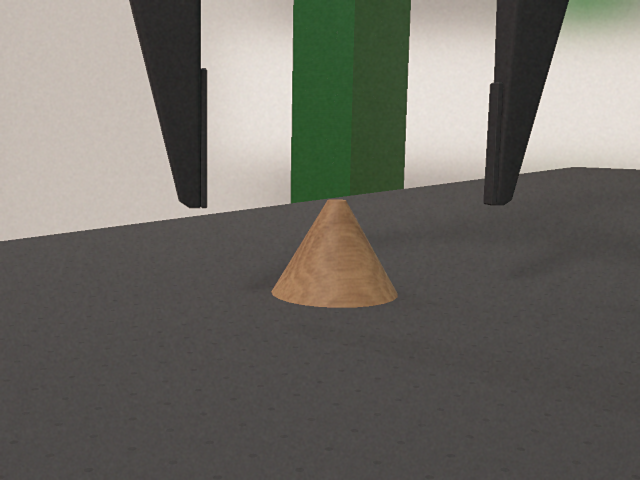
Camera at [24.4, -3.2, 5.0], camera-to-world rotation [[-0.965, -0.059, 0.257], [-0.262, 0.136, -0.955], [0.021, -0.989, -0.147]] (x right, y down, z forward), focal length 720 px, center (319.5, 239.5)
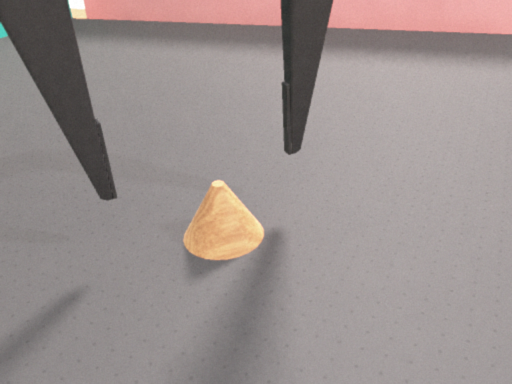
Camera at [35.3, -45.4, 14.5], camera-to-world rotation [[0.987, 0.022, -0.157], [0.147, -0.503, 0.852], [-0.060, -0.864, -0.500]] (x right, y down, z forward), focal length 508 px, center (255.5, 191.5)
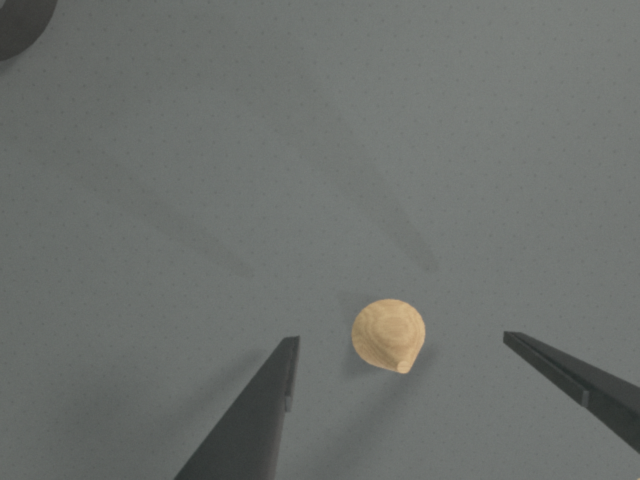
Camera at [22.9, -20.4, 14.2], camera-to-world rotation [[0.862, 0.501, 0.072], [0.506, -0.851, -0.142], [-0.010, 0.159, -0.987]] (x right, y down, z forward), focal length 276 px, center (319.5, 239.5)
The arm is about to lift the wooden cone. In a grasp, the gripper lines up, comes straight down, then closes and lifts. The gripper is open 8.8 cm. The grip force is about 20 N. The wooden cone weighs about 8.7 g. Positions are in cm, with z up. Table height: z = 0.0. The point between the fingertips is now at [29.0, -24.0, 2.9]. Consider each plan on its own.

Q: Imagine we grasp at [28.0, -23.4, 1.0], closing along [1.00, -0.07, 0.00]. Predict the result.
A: A finger catches its edge, and pushes it aside.

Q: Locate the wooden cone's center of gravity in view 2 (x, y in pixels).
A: [222, 220]

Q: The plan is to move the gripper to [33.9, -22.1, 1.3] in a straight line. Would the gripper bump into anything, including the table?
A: Yes
